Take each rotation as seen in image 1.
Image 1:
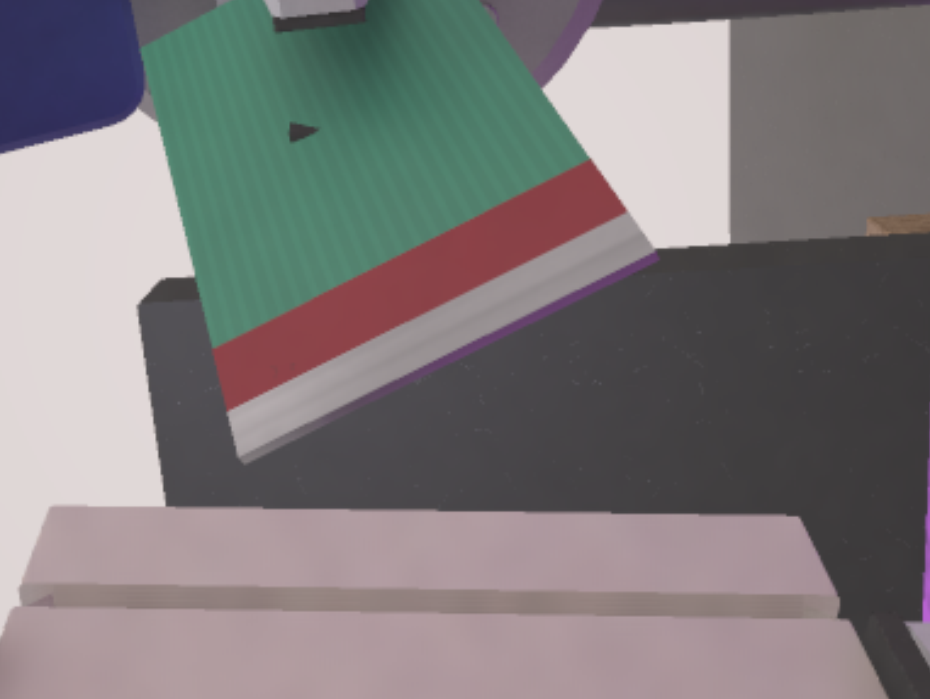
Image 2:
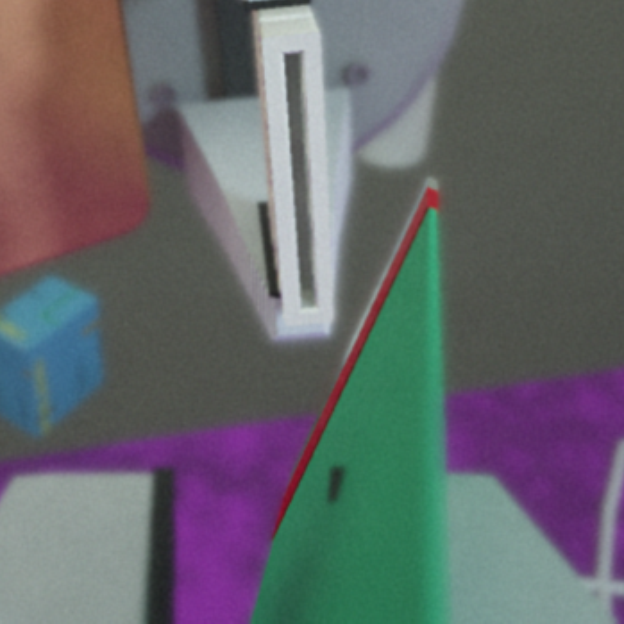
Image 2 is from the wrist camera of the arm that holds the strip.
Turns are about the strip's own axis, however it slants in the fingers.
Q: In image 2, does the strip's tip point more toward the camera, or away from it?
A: away
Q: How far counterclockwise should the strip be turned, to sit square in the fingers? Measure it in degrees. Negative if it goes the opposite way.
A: -20
